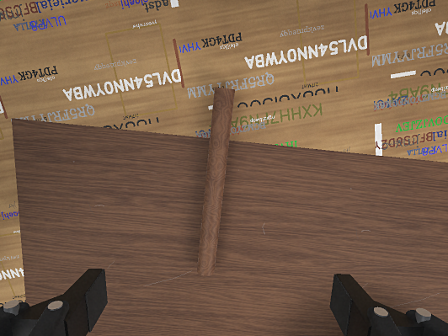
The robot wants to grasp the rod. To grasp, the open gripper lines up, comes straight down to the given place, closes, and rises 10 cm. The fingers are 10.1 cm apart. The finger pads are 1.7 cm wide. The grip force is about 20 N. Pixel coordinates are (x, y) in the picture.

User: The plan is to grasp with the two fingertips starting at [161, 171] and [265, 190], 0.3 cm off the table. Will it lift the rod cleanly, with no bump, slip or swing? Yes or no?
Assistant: Yes
